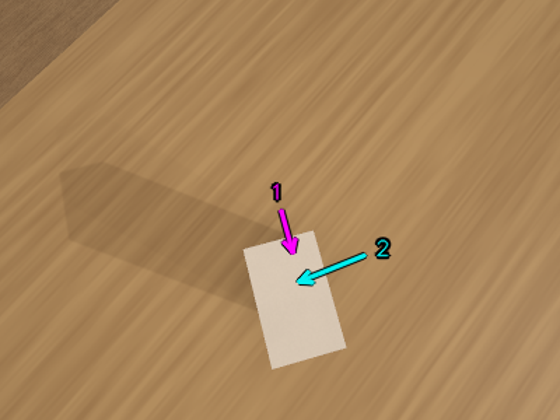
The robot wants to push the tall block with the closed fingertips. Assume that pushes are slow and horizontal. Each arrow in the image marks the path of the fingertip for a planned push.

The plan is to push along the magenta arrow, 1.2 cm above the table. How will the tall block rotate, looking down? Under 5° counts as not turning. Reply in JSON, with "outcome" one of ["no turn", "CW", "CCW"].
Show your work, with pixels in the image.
The push goes from (281, 211) to (292, 251).
In the image, it goes mostly down.
The center of mass is at (288, 284). Projected to the push's height, it's at (285, 278).
The push's line passes right of the center of mass.
Pushing down, right of the center of mass, turns it clockwise.
Answer: {"outcome": "CW"}
